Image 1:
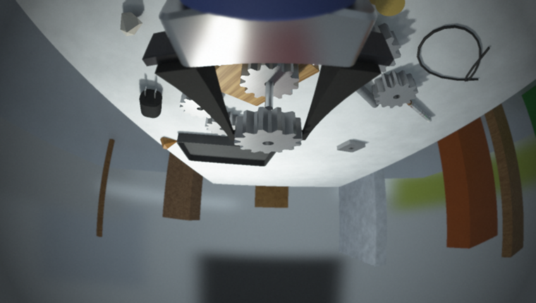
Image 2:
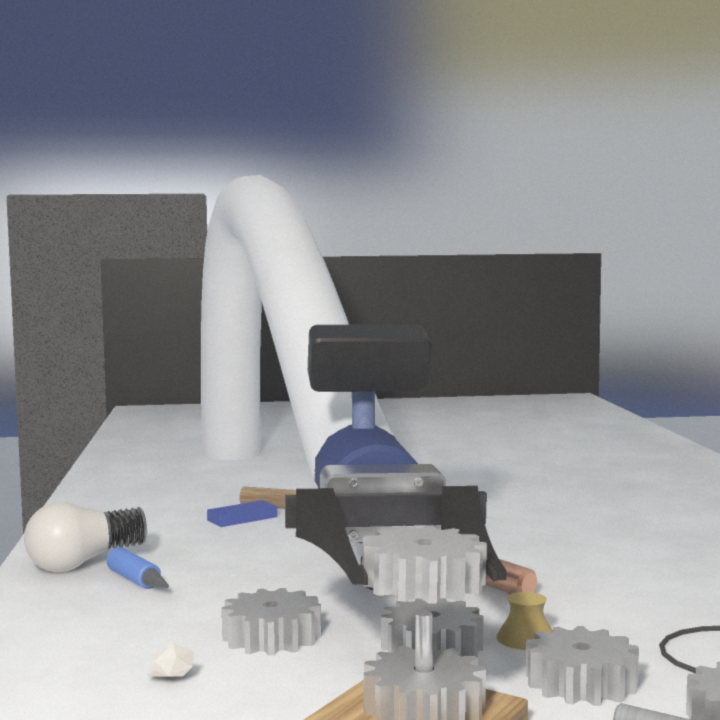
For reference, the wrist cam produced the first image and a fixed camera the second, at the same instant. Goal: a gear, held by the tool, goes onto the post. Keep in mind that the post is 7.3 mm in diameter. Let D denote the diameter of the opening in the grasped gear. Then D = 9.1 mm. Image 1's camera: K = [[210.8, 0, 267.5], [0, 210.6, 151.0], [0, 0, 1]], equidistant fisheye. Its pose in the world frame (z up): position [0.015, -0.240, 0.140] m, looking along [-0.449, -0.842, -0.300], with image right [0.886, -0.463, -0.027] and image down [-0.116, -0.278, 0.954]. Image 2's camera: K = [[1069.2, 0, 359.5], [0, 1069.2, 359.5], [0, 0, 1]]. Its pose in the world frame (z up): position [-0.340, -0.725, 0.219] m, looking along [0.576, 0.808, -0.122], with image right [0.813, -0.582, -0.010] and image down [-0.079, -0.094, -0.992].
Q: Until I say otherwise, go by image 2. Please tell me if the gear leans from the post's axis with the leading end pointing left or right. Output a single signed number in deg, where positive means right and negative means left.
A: -1

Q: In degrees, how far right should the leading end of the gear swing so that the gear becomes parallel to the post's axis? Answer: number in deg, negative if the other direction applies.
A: +1

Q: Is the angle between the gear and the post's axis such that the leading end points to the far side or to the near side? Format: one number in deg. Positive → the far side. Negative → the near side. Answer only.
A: 0
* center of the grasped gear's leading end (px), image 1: [268, 122]
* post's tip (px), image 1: [268, 108]
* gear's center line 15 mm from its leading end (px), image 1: [268, 139]
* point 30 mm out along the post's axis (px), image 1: [267, 141]
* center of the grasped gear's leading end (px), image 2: [423, 582]
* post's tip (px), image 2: [423, 613]
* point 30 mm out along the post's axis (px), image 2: [423, 546]
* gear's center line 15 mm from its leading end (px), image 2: [423, 548]
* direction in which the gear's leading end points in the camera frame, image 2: [-0.02, 0.99, 0.12]
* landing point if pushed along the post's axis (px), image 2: [423, 612]
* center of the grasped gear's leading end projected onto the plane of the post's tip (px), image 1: [268, 108]

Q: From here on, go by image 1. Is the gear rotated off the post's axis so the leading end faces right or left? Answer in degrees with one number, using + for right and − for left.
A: -2

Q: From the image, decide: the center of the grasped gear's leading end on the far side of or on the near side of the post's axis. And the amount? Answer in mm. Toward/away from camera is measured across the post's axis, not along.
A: near side, 0.4 mm
